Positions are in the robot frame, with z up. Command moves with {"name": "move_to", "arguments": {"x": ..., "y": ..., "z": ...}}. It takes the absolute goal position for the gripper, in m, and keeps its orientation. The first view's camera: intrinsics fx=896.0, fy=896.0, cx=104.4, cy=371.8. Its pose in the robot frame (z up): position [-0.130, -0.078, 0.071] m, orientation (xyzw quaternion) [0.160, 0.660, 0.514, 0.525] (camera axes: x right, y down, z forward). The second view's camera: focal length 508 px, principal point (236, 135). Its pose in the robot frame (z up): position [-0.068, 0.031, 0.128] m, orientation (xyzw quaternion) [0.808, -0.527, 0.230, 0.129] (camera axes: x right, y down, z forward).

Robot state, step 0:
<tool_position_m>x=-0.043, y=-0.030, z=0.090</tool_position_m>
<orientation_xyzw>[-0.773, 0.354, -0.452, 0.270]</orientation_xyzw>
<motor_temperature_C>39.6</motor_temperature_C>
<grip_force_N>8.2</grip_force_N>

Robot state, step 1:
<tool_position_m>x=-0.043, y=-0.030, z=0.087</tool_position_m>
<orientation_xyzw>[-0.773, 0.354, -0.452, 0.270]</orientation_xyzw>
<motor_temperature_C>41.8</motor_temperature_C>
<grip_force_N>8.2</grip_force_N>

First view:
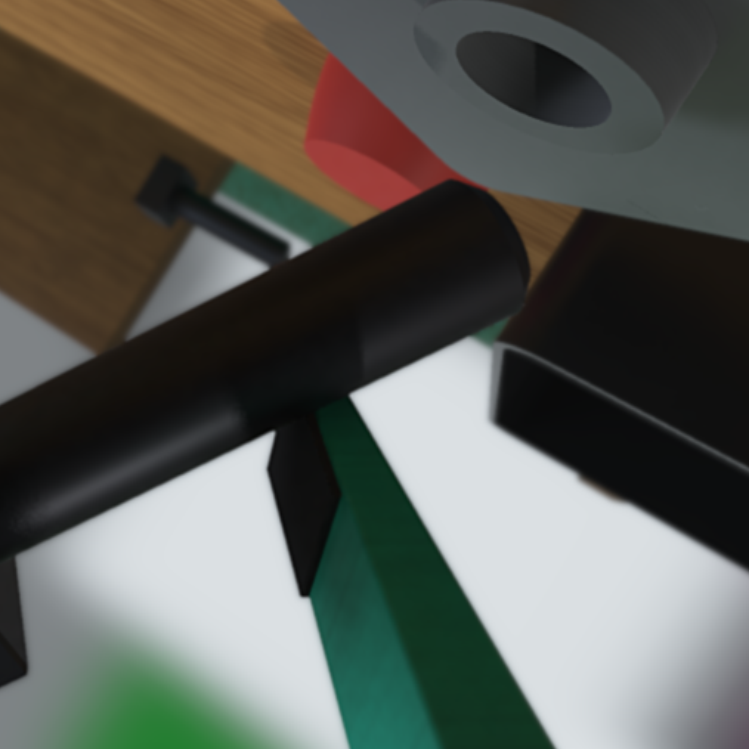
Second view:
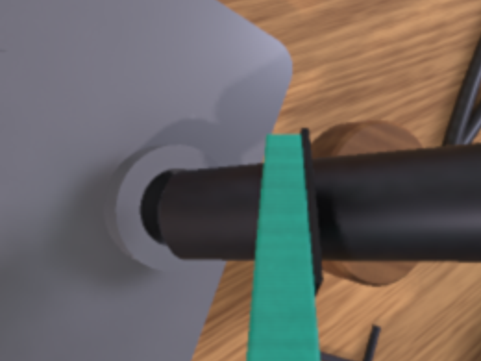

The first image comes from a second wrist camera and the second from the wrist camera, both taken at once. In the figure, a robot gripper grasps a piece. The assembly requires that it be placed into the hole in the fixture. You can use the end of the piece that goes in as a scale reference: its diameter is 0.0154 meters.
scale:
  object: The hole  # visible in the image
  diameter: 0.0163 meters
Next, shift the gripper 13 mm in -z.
{"name": "move_to", "arguments": {"x": -0.043, "y": -0.030, "z": 0.074}}
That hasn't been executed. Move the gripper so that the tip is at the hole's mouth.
{"name": "move_to", "arguments": {"x": -0.041, "y": -0.036, "z": 0.073}}
